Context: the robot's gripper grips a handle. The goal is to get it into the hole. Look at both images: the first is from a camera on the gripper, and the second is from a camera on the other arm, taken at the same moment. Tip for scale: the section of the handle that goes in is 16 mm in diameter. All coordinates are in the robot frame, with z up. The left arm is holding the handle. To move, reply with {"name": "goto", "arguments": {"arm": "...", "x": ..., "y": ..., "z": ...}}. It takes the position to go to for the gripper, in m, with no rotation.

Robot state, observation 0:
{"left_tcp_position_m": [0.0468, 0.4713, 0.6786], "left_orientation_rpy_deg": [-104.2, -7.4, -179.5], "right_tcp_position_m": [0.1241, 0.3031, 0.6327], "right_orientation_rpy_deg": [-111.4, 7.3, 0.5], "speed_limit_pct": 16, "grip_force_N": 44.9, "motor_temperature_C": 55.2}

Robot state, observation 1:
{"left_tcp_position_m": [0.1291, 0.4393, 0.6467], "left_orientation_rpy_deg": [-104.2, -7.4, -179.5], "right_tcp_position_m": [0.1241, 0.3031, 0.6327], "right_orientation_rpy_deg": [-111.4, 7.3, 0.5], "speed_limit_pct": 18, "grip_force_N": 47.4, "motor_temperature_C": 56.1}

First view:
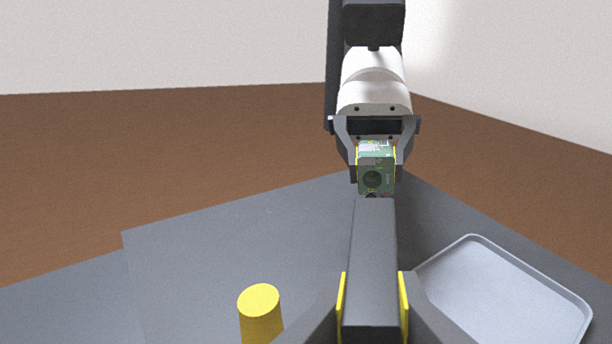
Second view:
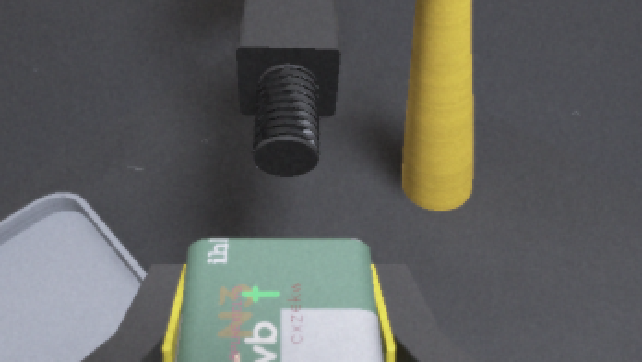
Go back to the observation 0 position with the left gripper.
{"name": "goto", "arguments": {"arm": "left", "x": 0.0468, "y": 0.4713, "z": 0.6786}}
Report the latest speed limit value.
18%
